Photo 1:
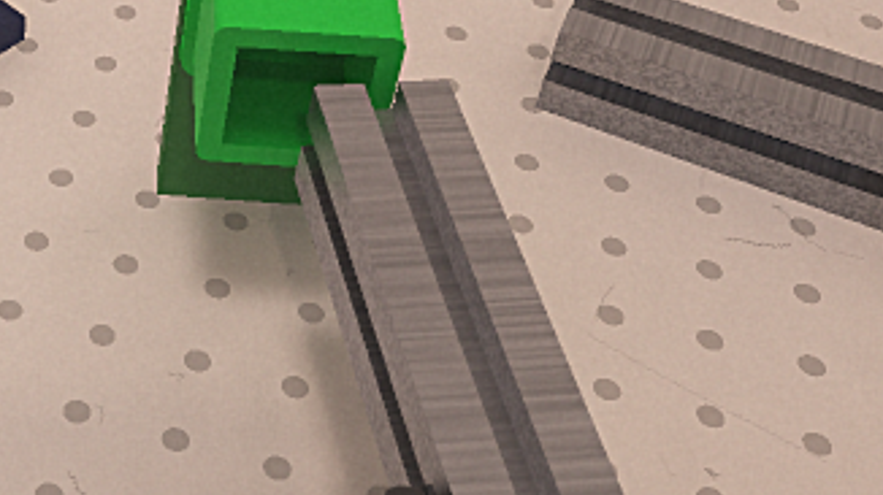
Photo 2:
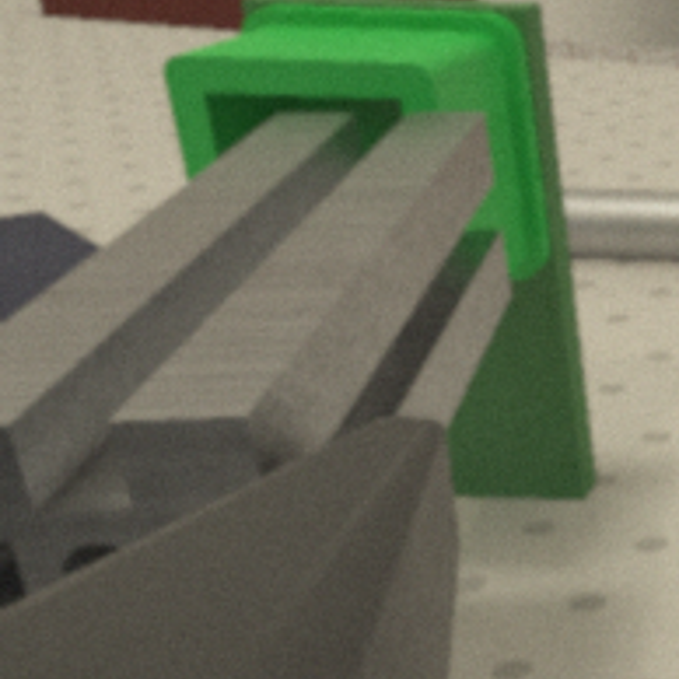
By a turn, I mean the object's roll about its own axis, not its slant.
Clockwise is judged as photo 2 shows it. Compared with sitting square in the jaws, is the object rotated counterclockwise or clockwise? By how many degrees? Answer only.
2° counterclockwise
